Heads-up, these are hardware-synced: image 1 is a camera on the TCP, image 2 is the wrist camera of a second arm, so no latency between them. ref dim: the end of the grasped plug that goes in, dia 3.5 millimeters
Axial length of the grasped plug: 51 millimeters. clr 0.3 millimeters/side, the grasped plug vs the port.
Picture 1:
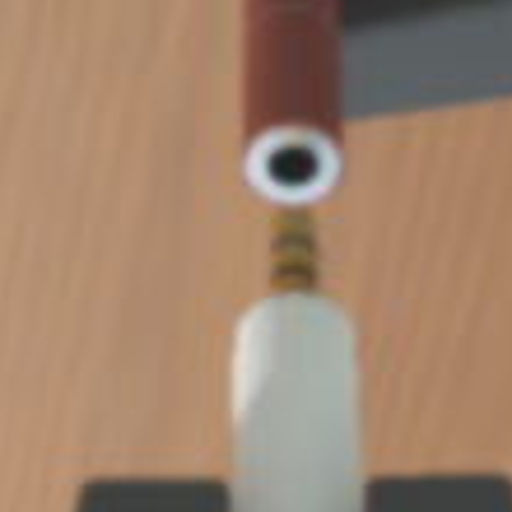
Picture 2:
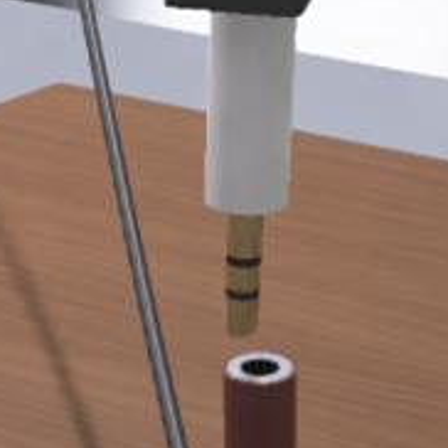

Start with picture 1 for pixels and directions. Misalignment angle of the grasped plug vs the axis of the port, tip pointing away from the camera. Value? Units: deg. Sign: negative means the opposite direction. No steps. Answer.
3
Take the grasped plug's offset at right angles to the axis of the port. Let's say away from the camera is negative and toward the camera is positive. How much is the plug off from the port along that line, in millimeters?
-2 mm
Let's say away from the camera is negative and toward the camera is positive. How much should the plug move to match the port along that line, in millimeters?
+2 mm
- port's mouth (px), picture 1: (293, 165)
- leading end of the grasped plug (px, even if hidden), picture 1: (293, 219)
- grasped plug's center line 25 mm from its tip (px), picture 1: (296, 448)
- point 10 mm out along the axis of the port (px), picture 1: (294, 252)
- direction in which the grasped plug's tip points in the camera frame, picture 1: [0.00, -0.59, 0.81]
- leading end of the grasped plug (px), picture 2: (240, 331)
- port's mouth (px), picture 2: (259, 367)
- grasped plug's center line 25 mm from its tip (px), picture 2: (250, 86)
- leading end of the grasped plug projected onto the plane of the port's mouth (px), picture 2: (241, 366)
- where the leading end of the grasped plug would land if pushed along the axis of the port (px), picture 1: (292, 186)
